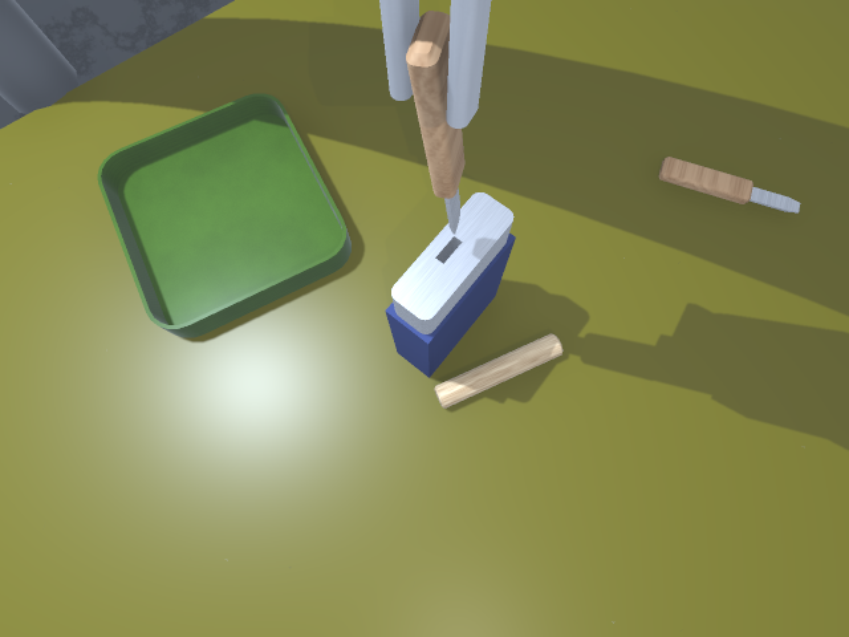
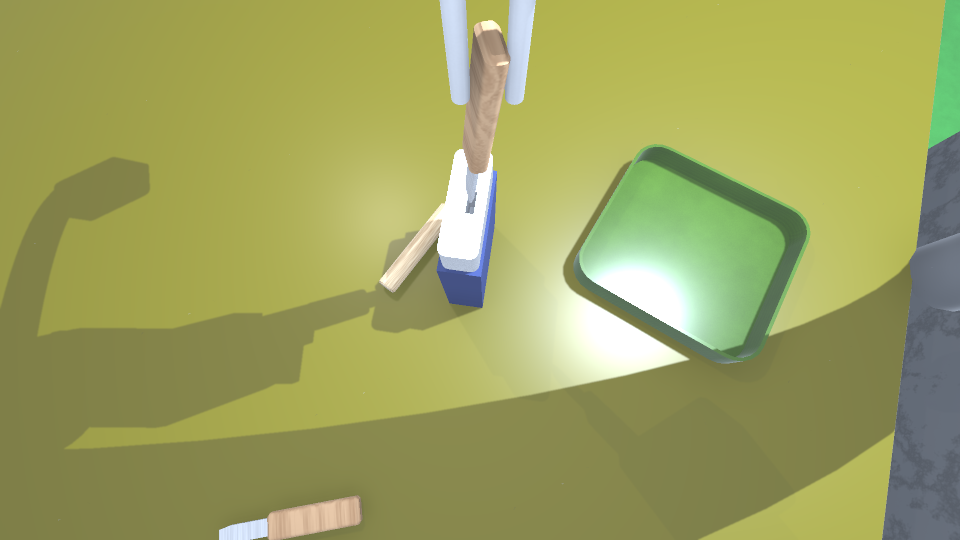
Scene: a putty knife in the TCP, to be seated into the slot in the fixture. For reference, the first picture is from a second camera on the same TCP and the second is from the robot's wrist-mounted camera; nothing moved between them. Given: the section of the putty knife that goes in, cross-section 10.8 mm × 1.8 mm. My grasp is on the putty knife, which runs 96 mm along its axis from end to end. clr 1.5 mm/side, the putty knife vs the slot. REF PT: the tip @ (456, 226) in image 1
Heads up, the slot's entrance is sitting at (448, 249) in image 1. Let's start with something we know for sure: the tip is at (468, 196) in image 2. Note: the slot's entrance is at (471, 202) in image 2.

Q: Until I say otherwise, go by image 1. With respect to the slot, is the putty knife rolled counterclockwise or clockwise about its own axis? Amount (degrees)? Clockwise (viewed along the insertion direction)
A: counterclockwise, 23.0°

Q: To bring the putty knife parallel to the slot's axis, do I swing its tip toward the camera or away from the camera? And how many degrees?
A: away, 1.1°

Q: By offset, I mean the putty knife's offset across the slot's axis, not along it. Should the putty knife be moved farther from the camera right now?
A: No

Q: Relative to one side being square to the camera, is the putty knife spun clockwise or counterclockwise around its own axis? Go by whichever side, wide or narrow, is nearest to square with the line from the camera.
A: clockwise

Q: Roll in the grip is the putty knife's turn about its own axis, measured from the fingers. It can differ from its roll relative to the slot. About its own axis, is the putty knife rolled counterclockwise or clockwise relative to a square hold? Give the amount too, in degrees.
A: counterclockwise, 15.1°

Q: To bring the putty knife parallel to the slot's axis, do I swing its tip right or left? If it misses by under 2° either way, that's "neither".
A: left

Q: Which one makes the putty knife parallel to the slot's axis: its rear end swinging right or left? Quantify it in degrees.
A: right, 6.9°

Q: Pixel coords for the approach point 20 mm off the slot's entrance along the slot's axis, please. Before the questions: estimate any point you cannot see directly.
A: (450, 229)

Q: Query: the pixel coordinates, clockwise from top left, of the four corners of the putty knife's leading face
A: (457, 218), (459, 218), (455, 234), (453, 233)

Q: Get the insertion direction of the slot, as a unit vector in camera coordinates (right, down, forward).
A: [0.02, 0.30, 0.96]

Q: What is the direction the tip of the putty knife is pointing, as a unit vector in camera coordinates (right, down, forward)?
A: [0.13, 0.32, 0.94]

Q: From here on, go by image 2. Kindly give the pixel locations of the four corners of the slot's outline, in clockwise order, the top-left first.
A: (468, 191), (477, 192), (473, 214), (465, 213)

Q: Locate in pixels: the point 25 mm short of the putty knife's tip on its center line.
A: (472, 169)

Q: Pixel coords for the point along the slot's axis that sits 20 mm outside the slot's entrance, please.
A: (469, 184)

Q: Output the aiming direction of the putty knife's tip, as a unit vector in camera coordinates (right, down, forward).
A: [-0.10, 0.33, 0.94]

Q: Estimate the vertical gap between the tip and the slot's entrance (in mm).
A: 15.8 mm

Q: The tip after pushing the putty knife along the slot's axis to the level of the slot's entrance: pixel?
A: (470, 209)

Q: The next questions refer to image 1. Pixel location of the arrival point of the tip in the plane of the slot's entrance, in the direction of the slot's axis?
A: (454, 242)
